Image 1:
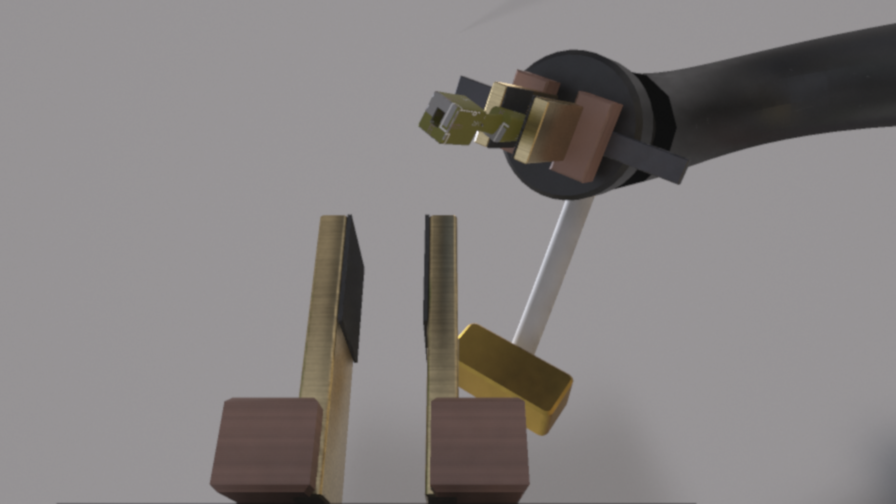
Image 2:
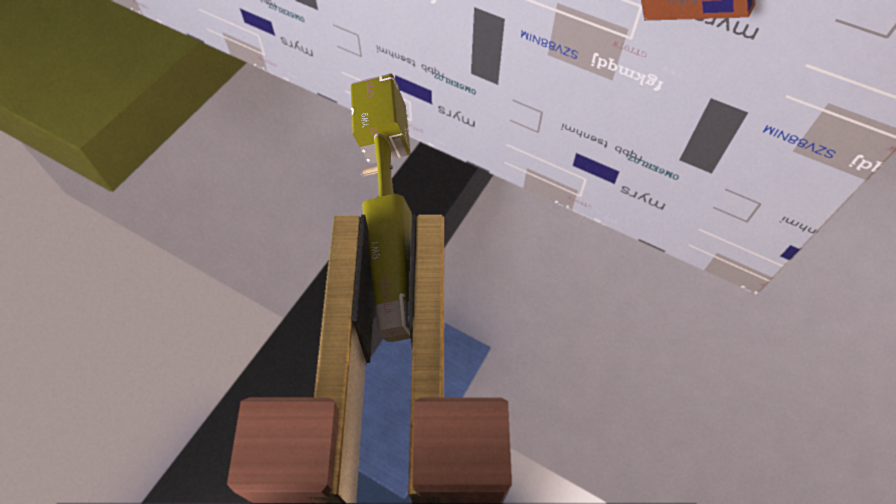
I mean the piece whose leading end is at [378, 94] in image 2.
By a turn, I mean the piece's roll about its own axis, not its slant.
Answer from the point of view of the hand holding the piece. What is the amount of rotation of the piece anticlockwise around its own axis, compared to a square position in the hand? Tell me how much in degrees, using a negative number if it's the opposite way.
+12.5
